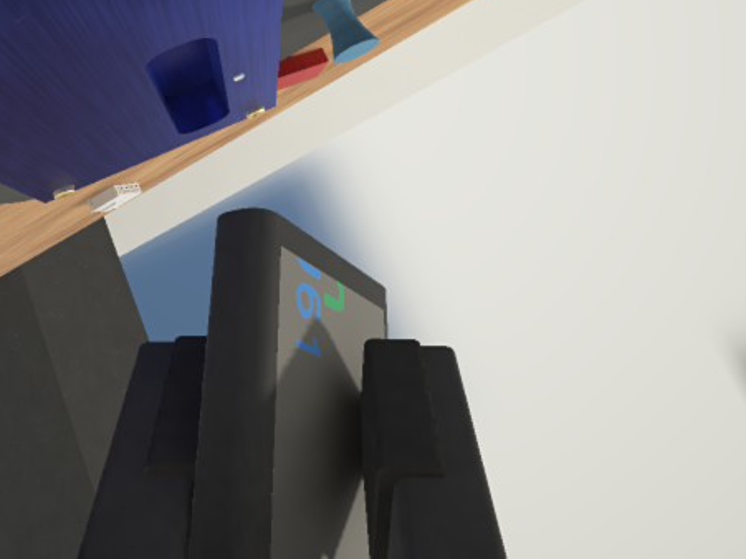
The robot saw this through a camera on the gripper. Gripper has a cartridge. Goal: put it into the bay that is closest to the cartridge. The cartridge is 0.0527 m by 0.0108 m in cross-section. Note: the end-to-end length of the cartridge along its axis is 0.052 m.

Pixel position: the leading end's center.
(311, 258)
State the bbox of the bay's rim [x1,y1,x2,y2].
[141, 31, 230, 137]
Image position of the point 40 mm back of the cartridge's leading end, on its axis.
(308, 513)
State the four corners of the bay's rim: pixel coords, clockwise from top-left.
(141, 60), (215, 31), (230, 116), (180, 137)
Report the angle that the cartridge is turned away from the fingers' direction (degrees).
35°
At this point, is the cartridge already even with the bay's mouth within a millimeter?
No
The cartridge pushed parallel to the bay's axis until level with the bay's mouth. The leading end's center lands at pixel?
(237, 88)
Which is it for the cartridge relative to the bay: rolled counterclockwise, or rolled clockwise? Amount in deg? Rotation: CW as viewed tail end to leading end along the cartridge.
Counterclockwise, 27°
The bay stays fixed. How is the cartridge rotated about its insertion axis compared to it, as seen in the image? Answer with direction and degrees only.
counterclockwise 27 degrees
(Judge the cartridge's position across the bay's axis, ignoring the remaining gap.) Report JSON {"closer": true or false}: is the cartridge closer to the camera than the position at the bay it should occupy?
{"closer": false}
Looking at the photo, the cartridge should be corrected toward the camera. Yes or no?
Yes
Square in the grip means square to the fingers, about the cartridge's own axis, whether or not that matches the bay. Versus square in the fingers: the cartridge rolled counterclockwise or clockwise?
Counterclockwise
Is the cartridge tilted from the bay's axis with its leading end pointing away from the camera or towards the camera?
Away
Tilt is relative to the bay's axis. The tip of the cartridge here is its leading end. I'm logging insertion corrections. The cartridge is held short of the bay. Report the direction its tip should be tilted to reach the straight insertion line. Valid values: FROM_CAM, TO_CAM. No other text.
TO_CAM
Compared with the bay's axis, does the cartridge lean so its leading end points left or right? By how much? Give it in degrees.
Right, 24°
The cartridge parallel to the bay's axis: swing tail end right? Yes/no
Yes
